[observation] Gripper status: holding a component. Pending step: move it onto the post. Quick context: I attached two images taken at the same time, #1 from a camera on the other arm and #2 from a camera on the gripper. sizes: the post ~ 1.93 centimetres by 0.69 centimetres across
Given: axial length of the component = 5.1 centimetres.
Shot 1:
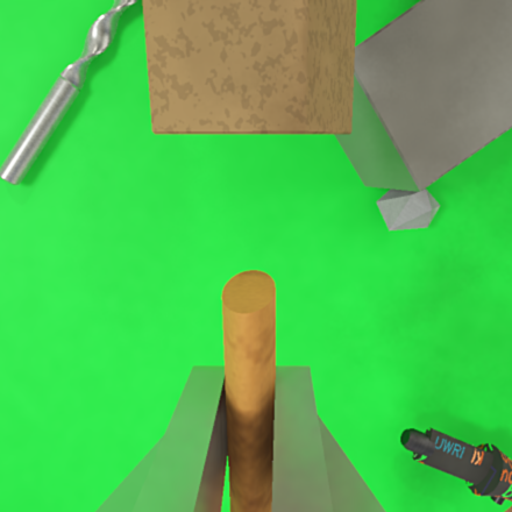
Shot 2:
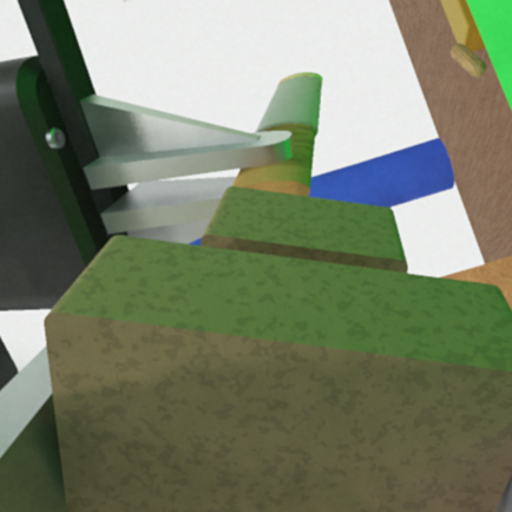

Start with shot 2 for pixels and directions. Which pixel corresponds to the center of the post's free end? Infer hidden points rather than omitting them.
(267, 196)

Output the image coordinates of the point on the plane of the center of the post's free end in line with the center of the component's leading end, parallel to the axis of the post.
(308, 200)

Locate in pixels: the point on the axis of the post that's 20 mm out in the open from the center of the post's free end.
(255, 237)

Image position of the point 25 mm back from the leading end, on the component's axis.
(296, 321)

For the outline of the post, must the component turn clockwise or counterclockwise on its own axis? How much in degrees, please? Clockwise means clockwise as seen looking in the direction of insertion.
17 deg counterclockwise

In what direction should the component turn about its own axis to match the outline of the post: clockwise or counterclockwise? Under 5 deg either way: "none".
Counterclockwise

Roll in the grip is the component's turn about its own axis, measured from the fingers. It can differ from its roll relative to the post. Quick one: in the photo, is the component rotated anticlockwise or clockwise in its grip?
It's rotated clockwise in its grip.

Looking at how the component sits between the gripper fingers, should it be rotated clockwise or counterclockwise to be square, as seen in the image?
Counterclockwise

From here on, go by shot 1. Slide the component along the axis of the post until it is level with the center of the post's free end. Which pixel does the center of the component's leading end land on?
(268, 271)

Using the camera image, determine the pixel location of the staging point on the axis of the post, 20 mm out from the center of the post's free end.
(246, 128)

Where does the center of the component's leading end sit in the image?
(267, 134)

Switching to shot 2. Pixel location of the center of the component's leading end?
(304, 240)

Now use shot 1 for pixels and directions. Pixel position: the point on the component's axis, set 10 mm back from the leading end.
(266, 54)

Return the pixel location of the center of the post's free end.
(249, 288)

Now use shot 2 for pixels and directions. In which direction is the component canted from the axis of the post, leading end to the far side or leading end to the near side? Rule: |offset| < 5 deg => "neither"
neither

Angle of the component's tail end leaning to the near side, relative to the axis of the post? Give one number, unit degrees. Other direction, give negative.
0

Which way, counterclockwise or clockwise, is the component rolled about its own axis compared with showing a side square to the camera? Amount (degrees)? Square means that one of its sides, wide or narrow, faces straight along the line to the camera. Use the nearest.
2 deg clockwise

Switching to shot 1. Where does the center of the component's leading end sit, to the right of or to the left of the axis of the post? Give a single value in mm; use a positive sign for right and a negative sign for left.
+3

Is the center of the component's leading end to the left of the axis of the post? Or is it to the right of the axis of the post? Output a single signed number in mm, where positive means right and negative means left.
+3

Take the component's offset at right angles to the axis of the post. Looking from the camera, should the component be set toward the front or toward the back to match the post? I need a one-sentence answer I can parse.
It should be set toward the front.

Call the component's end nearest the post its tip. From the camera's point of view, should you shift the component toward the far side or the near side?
The near side
